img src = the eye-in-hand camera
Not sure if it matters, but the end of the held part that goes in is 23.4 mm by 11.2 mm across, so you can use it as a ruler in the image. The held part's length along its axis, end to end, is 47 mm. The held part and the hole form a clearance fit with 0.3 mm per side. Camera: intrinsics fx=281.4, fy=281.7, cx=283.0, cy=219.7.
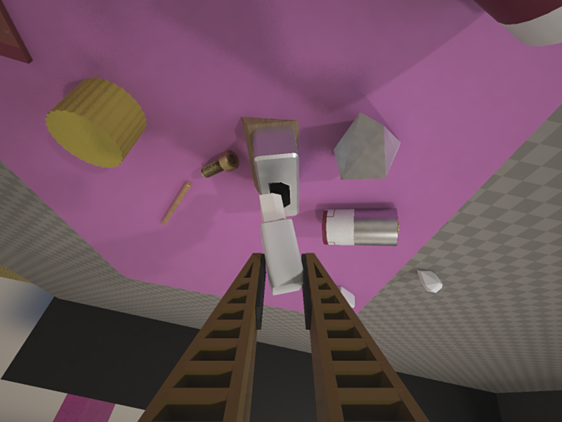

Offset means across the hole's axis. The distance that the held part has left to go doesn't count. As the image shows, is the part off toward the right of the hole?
No
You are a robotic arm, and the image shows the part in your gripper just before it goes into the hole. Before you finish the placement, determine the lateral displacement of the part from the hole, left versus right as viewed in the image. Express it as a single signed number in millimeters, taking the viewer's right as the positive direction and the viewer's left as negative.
-6.0 mm
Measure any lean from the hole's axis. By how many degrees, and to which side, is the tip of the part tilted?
6° to the left
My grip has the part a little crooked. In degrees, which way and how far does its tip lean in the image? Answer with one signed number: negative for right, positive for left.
6°
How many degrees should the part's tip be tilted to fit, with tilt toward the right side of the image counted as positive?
6°
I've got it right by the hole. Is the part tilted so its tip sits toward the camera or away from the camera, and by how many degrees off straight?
Tip toward the camera, 13°
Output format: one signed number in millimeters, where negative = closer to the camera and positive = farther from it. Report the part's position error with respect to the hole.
-7.7
